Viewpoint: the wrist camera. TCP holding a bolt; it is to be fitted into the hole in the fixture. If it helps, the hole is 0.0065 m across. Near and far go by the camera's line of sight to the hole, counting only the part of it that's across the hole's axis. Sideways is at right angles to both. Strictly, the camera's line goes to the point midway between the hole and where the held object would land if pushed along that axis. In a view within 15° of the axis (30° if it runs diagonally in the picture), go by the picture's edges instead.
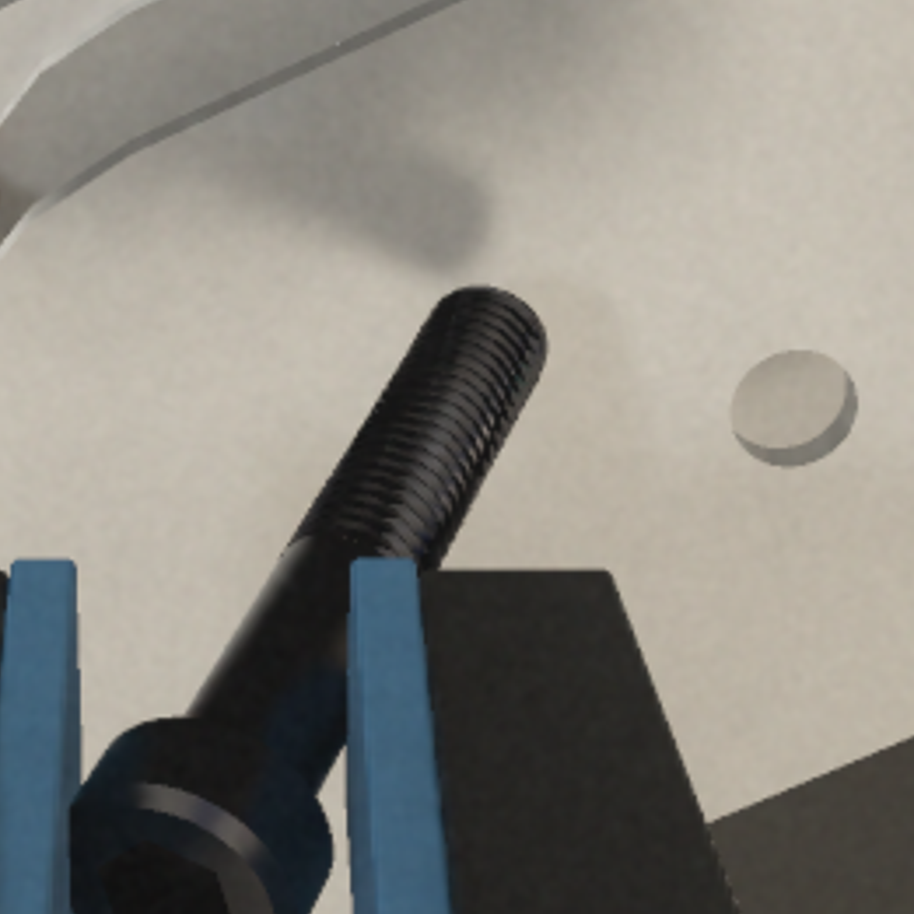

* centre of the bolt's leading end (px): (489, 337)
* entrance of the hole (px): (794, 408)
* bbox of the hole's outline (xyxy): [730, 349, 857, 466]
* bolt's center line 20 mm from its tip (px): (351, 579)
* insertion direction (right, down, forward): [-0.04, -0.35, 0.94]
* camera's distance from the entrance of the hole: 14.1 cm
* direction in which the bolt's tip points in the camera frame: [0.36, -0.46, 0.81]
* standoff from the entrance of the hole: 8 mm
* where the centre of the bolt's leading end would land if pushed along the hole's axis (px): (468, 278)
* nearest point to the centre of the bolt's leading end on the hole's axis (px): (831, 473)
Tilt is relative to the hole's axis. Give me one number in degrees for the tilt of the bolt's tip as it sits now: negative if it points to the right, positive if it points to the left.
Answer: -25°
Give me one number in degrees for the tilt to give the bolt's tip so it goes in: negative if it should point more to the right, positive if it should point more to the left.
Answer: +25°
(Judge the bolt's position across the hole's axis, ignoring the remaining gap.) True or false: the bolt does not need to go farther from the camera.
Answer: False
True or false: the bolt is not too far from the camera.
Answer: True
